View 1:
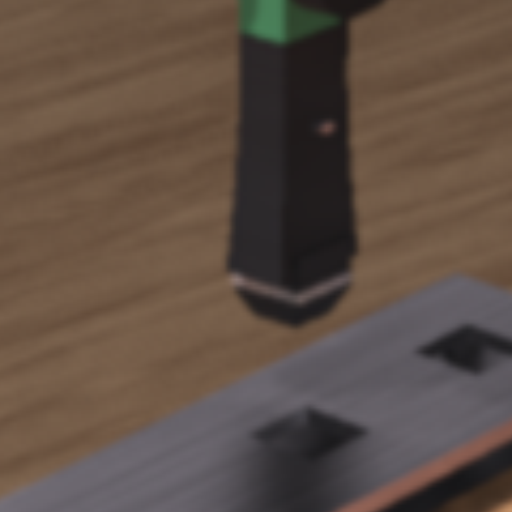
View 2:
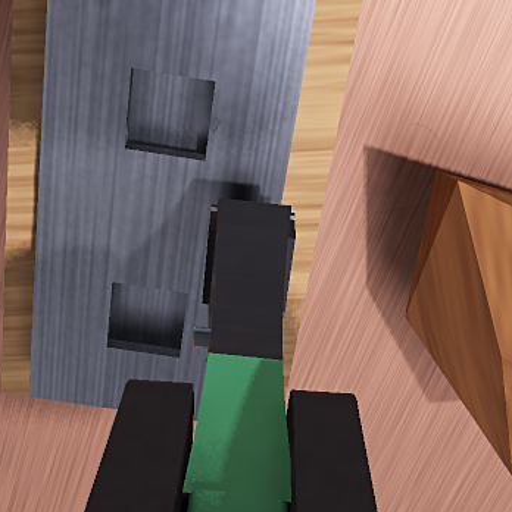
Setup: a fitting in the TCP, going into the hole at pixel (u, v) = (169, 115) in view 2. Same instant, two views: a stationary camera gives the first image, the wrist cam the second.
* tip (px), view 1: x=292, y=314
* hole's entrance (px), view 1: x=309, y=433
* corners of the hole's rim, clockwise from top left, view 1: x=247, y=435, x=306, y=405, x=372, y=430, x=313, y=461
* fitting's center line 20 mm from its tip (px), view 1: x=293, y=133
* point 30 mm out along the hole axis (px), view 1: x=306, y=164
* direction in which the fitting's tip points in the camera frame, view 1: [0.00, 0.93, 0.37]
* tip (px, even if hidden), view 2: x=250, y=232
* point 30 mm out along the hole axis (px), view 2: x=129, y=224
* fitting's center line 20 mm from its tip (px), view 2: x=244, y=331
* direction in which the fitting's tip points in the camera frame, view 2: [0.01, -0.55, 0.83]
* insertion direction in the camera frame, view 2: [0.03, -0.50, 0.86]
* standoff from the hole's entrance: 6.8 mm
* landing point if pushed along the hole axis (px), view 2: x=252, y=208
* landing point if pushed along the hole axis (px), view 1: x=292, y=373
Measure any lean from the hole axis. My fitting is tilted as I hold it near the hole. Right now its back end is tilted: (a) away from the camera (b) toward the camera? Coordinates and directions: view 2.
a
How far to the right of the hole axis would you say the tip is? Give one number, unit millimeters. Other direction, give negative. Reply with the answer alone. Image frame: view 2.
11.3
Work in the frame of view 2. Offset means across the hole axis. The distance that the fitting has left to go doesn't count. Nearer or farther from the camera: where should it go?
nearer
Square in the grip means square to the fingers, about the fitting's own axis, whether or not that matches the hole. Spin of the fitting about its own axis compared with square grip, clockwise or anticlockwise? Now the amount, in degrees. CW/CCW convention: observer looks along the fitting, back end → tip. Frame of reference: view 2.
3 degrees clockwise
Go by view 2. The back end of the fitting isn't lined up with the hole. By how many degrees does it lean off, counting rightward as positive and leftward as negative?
+2°
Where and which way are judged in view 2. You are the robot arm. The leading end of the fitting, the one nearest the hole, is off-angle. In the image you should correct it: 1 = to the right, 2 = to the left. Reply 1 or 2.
1
